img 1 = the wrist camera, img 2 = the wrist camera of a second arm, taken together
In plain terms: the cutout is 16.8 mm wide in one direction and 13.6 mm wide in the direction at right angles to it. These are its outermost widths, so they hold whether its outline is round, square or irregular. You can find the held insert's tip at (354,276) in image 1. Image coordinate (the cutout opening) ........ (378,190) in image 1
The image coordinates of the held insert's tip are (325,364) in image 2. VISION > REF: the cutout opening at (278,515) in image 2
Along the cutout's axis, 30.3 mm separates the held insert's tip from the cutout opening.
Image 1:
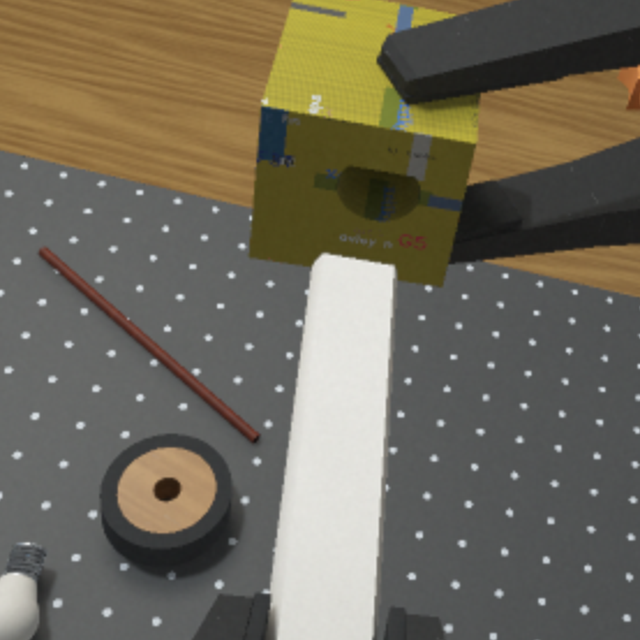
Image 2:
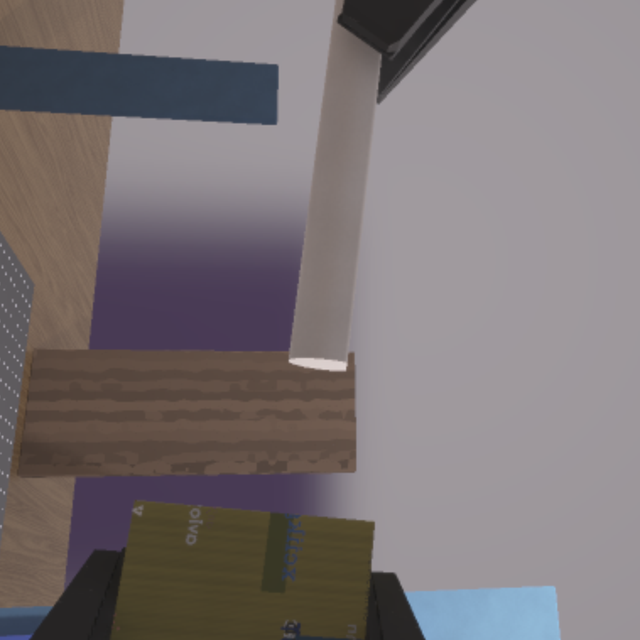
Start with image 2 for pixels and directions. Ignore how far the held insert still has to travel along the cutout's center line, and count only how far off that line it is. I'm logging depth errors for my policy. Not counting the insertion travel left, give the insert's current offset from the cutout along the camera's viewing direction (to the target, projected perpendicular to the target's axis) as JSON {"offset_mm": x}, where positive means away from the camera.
{"offset_mm": 2.2}
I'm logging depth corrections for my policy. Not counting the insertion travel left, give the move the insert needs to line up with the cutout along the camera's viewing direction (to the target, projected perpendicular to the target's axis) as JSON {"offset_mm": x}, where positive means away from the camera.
{"offset_mm": -2.2}
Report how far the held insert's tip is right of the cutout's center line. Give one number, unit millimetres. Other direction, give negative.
5.8
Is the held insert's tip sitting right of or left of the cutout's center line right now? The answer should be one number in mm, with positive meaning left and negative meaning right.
-5.8
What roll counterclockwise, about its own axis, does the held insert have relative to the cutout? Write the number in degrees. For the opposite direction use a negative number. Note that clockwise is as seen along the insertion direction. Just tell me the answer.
-5.1
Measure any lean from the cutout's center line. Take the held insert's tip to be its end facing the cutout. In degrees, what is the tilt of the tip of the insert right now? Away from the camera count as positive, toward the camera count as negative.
+3.3°
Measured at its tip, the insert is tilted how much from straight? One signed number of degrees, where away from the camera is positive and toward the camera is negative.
+3.3°
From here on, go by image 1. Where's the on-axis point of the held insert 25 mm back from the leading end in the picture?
(344,387)
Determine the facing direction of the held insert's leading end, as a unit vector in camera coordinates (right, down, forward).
[-0.07, -0.67, 0.74]
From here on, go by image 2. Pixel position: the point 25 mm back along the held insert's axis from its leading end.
(339,248)
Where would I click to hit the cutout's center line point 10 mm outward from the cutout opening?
(284,462)
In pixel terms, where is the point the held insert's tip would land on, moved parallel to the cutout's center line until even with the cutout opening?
(308,518)
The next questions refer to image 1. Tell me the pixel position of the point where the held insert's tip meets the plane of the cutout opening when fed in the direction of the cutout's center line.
(373,166)
